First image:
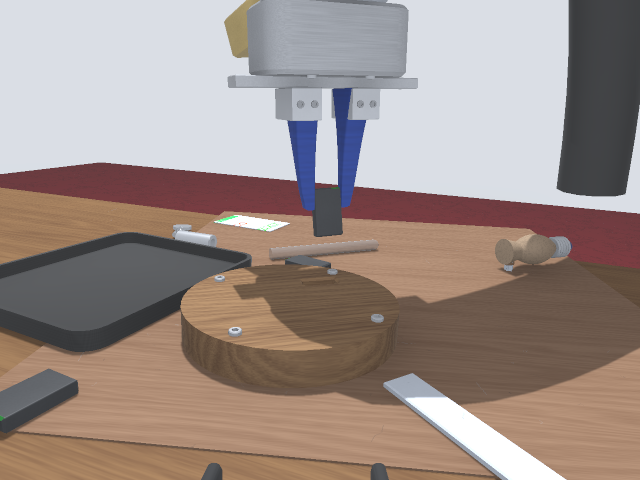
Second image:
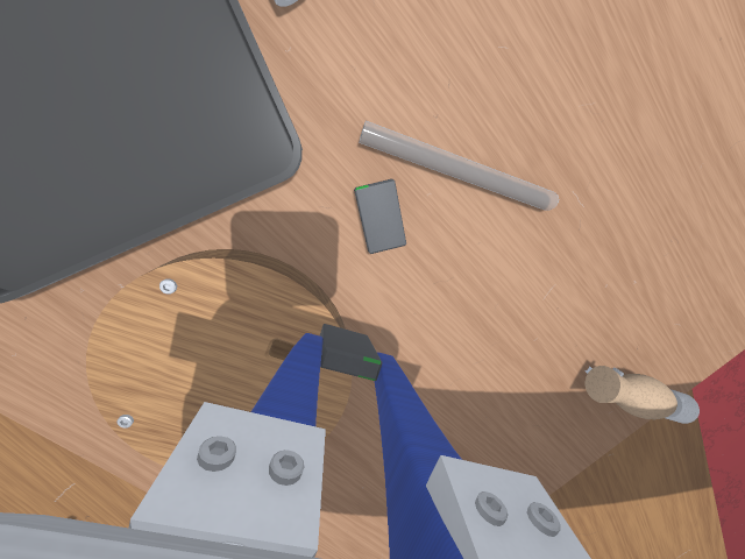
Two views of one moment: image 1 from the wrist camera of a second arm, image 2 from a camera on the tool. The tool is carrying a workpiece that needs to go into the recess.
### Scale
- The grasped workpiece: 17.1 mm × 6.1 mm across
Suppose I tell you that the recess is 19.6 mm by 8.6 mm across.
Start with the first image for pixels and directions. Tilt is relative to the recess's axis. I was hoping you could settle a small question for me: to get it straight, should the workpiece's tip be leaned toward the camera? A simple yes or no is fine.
No
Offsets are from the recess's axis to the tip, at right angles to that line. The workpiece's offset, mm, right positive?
3.7 mm
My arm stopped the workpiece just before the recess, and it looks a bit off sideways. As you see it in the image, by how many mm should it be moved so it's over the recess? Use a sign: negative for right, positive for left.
+3.7 mm
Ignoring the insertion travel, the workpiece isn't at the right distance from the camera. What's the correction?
Bring it closer to the camera.
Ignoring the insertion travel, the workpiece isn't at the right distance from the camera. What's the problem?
It's too far from the camera.
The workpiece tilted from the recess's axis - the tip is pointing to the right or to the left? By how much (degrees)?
Right, 6°
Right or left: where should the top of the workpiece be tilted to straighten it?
right
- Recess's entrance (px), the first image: (320, 281)
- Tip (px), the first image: (328, 235)
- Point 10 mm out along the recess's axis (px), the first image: (320, 264)
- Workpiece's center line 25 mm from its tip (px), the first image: (325, 194)
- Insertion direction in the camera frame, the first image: [-0.04, 0.96, 0.27]
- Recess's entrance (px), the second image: (292, 355)
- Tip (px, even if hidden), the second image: (343, 336)
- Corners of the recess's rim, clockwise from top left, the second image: (273, 340), (317, 354), (309, 370), (266, 356)
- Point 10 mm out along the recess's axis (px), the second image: (289, 368)
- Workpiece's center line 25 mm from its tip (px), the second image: (350, 360)
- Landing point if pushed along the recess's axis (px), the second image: (341, 315)
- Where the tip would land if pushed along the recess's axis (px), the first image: (327, 265)
